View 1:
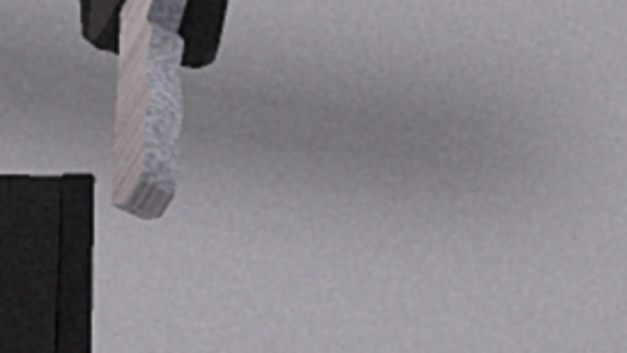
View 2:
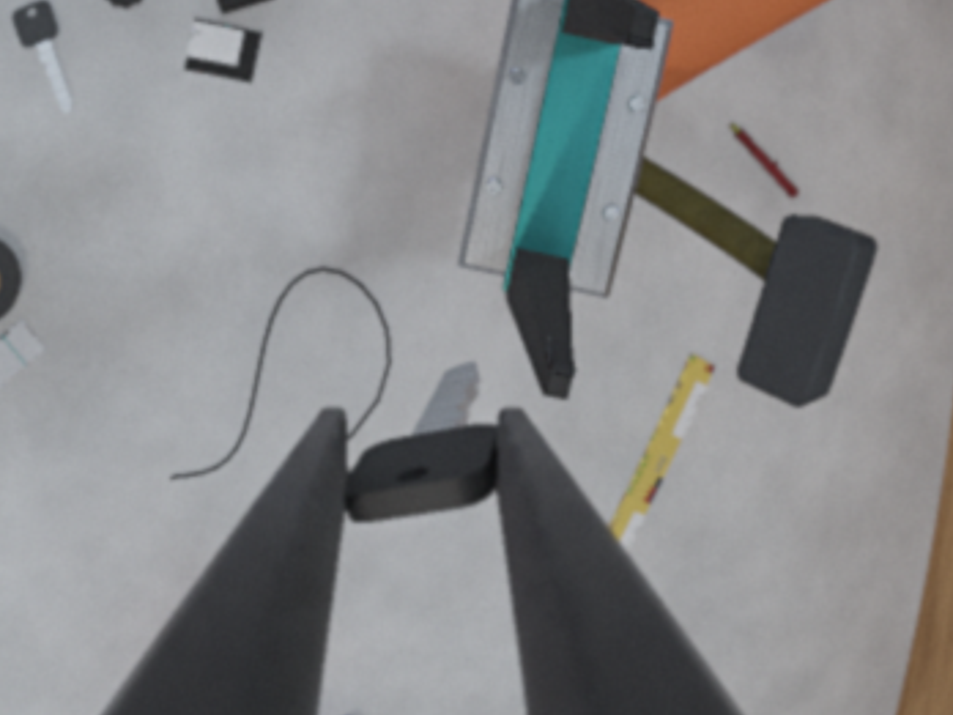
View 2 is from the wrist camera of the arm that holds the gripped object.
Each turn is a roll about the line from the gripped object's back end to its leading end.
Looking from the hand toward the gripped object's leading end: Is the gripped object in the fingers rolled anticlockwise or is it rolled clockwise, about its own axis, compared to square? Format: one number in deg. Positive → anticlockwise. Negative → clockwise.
14
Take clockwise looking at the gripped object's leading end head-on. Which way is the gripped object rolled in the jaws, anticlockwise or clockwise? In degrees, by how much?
14° clockwise
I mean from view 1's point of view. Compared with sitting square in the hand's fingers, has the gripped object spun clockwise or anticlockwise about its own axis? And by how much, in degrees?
14° clockwise
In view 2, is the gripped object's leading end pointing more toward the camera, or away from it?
away
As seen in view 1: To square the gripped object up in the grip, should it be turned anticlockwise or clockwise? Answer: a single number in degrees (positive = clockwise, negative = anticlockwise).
-14
